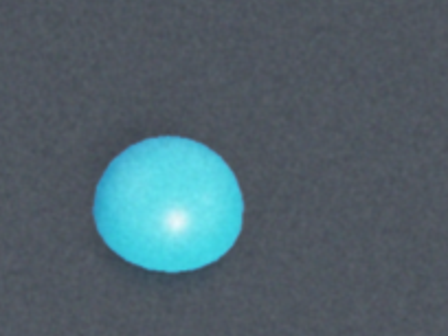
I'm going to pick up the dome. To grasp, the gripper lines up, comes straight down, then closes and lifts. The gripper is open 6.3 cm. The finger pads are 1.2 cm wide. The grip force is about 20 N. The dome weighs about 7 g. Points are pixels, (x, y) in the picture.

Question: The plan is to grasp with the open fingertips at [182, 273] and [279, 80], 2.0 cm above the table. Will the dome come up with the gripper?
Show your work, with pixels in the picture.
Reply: Way in: clear.
Between the pads: nothing. They close 0.4 cm short of it.
Answer: No
